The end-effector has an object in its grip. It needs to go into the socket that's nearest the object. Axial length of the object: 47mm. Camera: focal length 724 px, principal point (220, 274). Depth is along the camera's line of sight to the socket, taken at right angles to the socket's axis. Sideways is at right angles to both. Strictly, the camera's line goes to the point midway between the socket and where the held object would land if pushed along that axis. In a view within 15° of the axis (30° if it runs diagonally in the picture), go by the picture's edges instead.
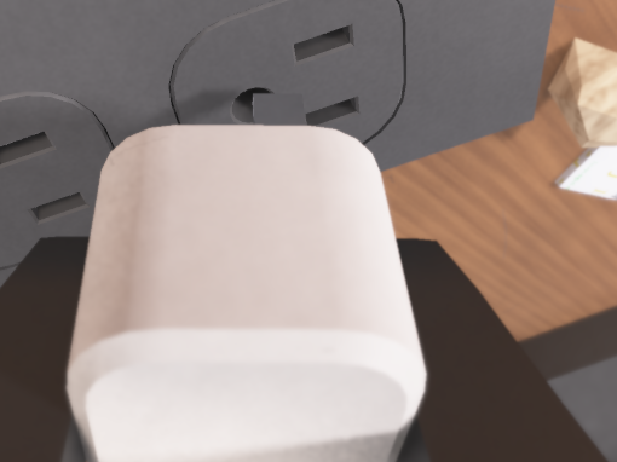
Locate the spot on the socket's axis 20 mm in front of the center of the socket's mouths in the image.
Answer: (341, 193)

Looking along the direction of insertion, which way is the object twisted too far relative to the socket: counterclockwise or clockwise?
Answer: clockwise

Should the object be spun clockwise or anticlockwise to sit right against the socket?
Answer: anticlockwise

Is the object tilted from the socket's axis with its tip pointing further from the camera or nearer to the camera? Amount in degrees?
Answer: further, 9 degrees

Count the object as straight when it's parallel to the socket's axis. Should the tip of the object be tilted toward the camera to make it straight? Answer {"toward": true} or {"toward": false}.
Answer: {"toward": true}

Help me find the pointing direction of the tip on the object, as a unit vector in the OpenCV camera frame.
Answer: [0.00, -0.75, 0.67]

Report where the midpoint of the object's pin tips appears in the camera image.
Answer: (236, 136)

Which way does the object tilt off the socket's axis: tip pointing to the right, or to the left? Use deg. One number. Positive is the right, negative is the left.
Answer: 11

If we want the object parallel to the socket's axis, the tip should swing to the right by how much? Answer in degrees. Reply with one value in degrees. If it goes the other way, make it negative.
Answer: -11

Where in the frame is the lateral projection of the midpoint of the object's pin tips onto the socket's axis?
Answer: (305, 119)

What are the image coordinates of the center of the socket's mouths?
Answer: (293, 93)

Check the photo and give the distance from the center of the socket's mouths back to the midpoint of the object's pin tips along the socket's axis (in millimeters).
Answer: 5.6 mm

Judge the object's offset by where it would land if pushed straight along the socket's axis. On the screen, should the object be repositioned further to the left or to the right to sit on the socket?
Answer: It should be repositioned further to the right.

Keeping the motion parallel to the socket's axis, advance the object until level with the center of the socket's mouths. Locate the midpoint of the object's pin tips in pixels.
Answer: (225, 109)

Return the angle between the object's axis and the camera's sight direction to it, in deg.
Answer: 37 degrees
